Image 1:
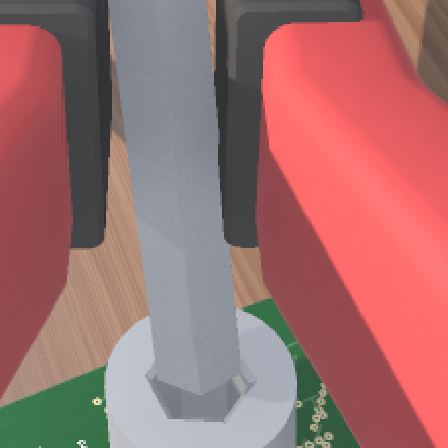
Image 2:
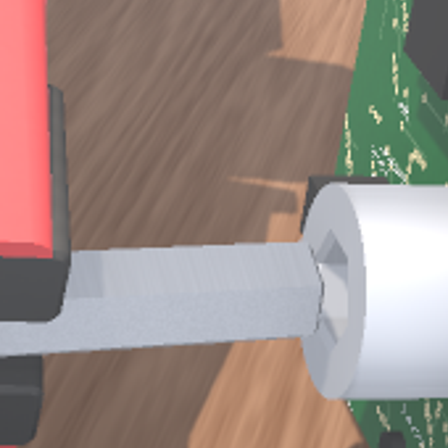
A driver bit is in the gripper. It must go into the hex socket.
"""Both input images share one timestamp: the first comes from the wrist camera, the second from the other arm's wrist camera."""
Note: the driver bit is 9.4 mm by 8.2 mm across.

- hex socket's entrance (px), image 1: (200, 377)
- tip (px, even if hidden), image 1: (199, 362)
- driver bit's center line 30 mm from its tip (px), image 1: (168, 94)
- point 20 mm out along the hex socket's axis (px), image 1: (194, 222)
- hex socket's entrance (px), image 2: (330, 291)
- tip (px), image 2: (306, 290)
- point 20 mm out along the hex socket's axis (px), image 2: (107, 290)
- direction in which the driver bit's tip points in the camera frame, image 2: [0.93, -0.04, 0.38]
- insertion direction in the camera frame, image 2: [0.96, 0.01, 0.27]
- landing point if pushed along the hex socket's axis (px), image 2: (330, 290)
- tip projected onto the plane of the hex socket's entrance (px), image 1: (199, 378)
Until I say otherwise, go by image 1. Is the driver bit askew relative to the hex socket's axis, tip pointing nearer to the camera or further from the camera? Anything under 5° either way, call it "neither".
nearer
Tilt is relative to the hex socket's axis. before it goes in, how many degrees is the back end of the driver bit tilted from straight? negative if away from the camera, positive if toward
-6°
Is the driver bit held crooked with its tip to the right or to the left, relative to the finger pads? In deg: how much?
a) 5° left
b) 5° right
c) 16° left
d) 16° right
b
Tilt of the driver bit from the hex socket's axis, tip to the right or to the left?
right
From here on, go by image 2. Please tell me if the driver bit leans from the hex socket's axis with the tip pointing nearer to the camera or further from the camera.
further
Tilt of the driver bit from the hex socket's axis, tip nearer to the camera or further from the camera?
further
